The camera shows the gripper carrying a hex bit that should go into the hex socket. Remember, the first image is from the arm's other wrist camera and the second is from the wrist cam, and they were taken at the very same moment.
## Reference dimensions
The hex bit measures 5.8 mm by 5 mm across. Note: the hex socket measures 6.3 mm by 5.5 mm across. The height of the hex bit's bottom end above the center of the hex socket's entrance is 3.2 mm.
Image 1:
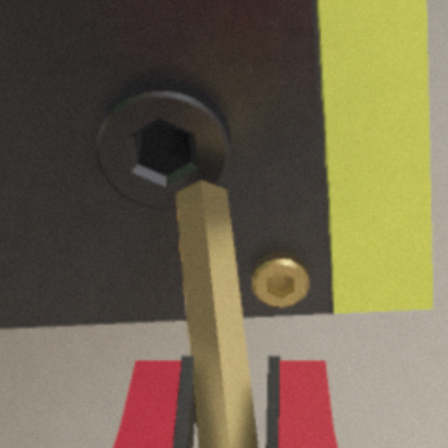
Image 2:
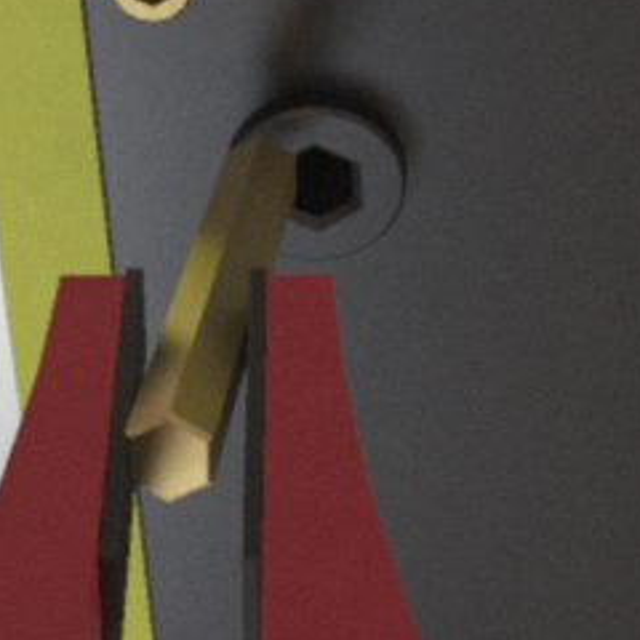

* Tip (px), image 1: [201, 200]
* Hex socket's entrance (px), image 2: [316, 188]
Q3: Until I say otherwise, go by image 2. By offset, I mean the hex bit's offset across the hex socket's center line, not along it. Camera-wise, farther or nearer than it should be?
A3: Nearer
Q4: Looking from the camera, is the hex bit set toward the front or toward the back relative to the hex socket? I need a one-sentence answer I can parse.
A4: It is set toward the front.
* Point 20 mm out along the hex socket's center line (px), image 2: [318, 352]
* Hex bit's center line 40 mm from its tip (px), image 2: [175, 439]
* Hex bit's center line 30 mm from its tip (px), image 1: [225, 422]
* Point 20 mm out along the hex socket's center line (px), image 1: [147, 258]
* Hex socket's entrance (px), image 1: [162, 152]
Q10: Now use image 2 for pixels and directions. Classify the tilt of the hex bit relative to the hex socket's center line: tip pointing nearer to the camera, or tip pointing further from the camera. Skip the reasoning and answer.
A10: Further
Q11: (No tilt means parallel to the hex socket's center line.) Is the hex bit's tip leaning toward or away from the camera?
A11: It's leaning away from the camera.
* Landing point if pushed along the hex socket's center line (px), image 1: [203, 184]
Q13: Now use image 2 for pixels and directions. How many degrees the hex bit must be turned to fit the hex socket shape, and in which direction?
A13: 3° counterclockwise
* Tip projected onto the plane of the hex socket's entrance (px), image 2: [262, 146]
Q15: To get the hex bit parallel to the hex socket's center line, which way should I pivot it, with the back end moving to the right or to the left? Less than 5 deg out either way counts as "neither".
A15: Right
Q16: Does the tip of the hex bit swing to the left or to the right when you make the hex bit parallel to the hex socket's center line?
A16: Left
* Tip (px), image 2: [261, 170]
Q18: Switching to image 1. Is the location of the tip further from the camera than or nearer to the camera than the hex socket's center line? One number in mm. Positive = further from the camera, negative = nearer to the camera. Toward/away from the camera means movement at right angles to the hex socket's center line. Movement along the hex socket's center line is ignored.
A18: 3
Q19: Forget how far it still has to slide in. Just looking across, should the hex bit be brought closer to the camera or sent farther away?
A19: closer
